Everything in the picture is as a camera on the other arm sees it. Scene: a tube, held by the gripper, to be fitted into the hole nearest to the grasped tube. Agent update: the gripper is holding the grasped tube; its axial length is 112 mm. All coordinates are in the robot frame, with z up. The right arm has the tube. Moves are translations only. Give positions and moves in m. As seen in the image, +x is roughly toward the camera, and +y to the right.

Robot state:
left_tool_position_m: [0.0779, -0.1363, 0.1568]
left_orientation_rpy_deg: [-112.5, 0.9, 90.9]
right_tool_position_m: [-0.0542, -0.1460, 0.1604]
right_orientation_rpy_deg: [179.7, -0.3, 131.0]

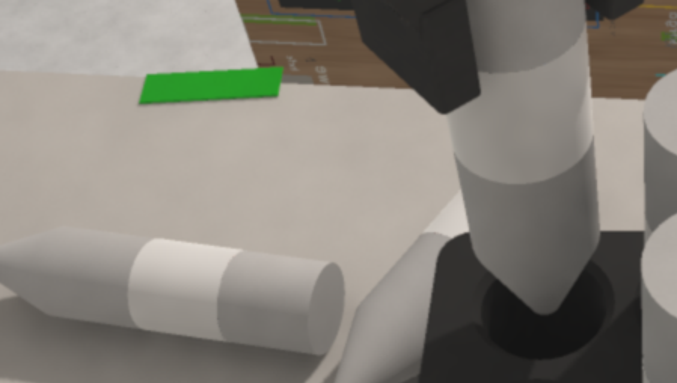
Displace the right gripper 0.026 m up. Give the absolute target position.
[-0.0542, -0.1460, 0.1864]
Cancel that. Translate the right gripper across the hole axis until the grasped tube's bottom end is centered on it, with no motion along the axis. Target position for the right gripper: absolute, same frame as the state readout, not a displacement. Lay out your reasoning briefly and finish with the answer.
Now at [-0.0542, -0.1460, 0.1604]
Move by [0.0000, -0.0005, 0.0000]
x: -0.0542 + 0.0000 = -0.0542
y: -0.1460 - 0.0005 = -0.1465
z: 0.1604 + 0.0000 = 0.1604
Answer: [-0.0542, -0.1465, 0.1604]
